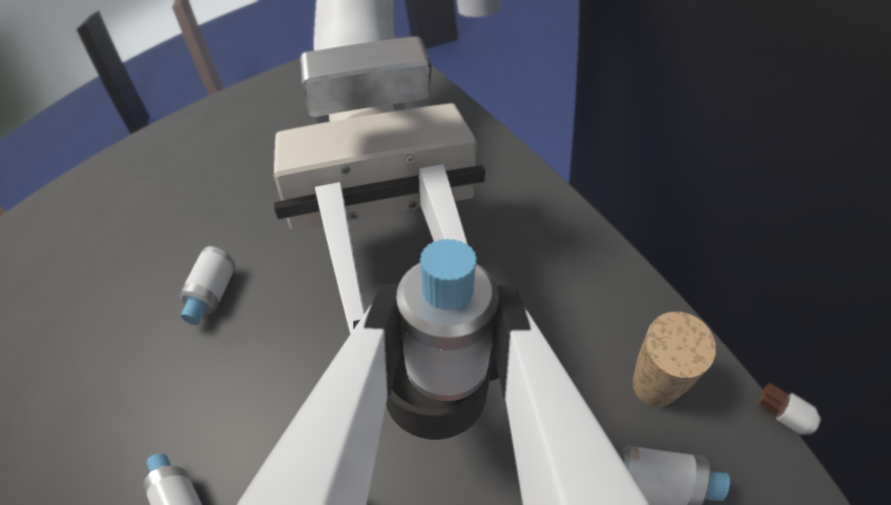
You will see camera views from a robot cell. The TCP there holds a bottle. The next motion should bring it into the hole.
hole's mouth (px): (434,362)
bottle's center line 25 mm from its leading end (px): (447,325)
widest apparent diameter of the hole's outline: 101 px
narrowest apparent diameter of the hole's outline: 88 px
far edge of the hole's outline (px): (434,321)
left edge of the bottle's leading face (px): (412,367)
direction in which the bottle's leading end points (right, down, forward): [0.00, 0.68, 0.73]
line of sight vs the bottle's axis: 29°
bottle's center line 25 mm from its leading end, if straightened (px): (447,325)
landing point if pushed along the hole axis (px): (446,372)

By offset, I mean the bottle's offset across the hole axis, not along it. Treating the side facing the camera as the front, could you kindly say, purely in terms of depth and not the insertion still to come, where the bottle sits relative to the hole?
In front of it

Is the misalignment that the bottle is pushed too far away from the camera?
No

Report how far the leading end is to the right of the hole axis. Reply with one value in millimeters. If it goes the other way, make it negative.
4

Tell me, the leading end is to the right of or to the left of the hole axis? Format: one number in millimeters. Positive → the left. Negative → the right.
-4
